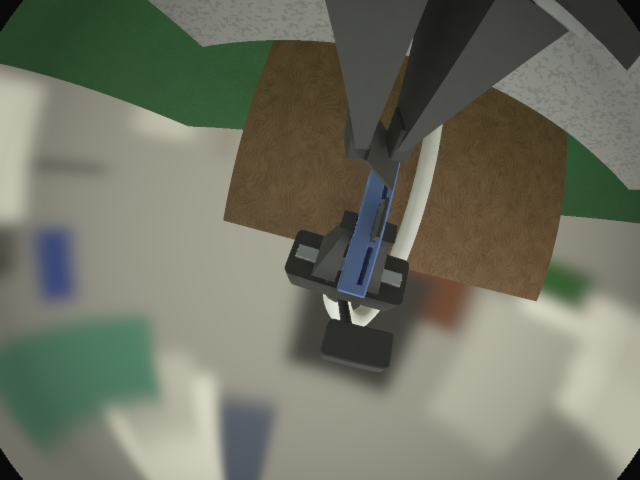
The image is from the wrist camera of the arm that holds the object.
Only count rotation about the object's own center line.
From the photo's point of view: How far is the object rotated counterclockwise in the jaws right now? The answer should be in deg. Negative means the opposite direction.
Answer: -23.8

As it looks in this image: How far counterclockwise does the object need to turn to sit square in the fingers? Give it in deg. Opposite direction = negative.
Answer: 23.8

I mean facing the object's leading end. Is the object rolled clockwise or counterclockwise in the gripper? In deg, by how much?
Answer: Counterclockwise, 23.8°
